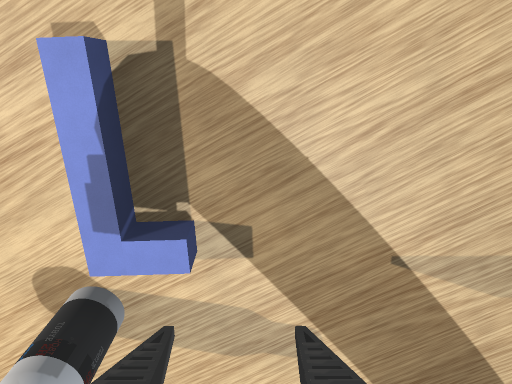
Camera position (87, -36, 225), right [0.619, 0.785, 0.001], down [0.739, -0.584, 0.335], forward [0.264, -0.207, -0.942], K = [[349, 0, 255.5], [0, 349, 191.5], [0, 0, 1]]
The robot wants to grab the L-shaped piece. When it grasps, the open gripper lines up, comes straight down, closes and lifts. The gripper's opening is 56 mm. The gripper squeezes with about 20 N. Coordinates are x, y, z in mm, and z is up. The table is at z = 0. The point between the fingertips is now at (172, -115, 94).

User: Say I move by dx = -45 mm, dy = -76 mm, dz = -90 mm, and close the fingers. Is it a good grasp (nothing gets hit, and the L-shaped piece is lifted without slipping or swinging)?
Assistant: No.

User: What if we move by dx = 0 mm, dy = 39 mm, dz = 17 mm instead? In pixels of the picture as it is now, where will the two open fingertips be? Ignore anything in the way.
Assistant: (238, 311) and (379, 310)

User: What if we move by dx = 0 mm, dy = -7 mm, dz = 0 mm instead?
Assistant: (162, 338) and (282, 338)

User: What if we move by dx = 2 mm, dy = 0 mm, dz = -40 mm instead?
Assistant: (192, 283) and (289, 283)

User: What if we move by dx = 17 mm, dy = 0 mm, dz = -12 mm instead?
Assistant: (202, 335) and (312, 335)
